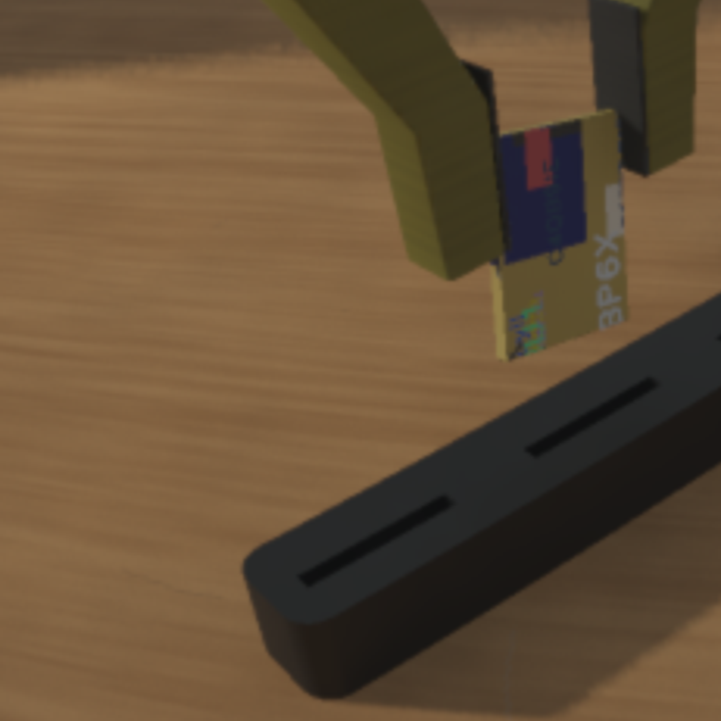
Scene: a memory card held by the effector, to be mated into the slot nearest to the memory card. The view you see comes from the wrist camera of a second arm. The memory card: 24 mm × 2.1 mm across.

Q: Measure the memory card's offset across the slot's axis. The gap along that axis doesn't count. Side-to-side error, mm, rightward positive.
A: -3.2 mm
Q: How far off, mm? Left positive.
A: 3.2 mm
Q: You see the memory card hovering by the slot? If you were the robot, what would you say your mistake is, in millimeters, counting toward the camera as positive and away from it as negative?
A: -3.5 mm
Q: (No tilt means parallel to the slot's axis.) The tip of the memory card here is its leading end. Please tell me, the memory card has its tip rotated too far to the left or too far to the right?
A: Too far to the left.
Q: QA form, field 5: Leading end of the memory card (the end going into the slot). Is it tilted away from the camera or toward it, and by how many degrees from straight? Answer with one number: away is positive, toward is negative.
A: -15°
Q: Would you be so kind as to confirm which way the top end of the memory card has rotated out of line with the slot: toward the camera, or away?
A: Away
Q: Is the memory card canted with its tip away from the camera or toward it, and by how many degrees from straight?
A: Tip toward the camera, 15°
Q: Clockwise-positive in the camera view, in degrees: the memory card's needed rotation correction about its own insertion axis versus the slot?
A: 3°
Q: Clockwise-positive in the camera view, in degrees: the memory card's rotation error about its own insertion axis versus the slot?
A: -3°
